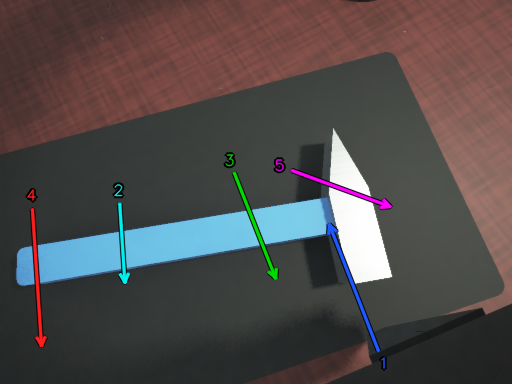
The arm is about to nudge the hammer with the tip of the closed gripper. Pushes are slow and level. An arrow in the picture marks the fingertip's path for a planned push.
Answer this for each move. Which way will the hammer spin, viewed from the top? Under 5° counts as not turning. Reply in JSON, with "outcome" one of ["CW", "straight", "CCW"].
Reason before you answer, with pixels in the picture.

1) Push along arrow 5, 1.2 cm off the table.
Center of mass: (329, 220)
Path: (292, 170) to (390, 206)
Looking along the push, its line passes 2.7 cm left of the center of mass.
Pushing on the left turns it clockwise.
Answer: {"outcome": "CW"}
